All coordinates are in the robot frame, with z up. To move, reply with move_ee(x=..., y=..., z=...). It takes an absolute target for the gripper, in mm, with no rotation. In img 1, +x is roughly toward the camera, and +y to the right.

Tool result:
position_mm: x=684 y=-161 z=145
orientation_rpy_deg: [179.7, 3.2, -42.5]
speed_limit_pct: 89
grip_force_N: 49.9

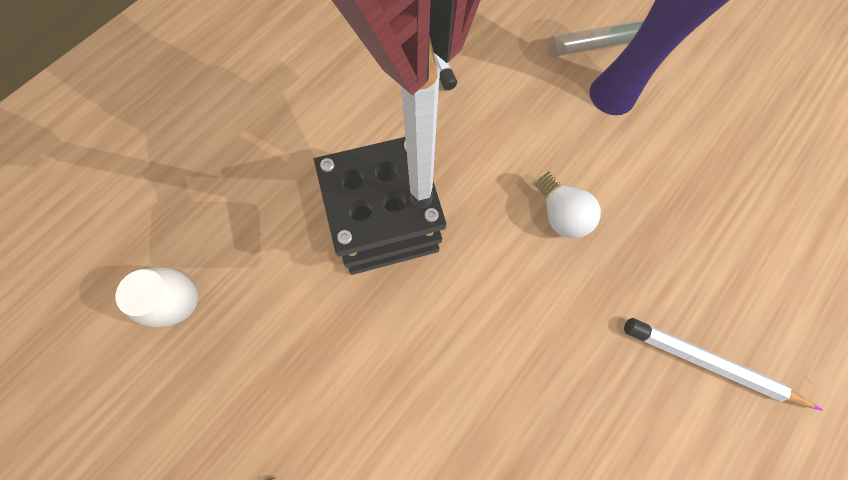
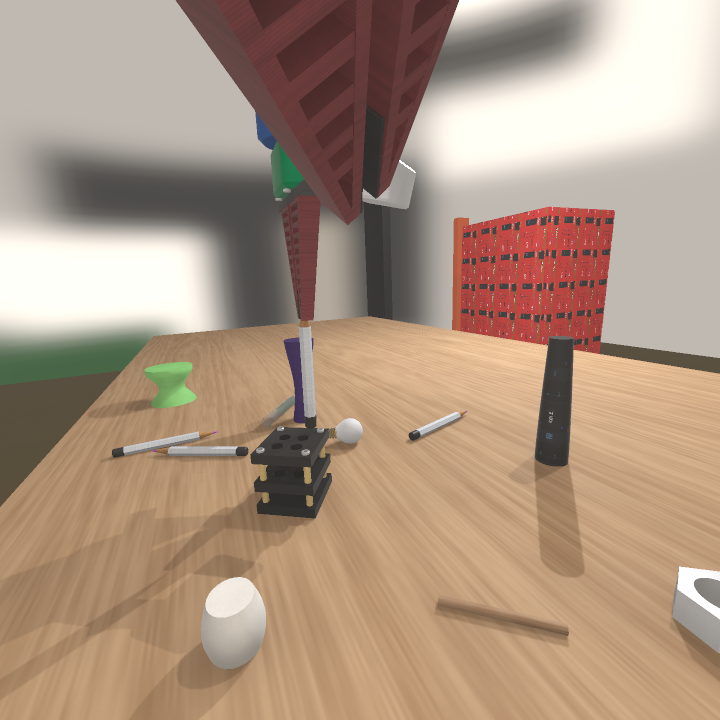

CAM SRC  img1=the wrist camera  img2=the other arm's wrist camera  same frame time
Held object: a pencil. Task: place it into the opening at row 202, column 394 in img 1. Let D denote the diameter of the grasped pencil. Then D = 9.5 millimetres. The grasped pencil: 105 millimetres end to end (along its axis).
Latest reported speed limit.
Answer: 89%
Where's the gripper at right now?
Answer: x=684 y=-161 z=145
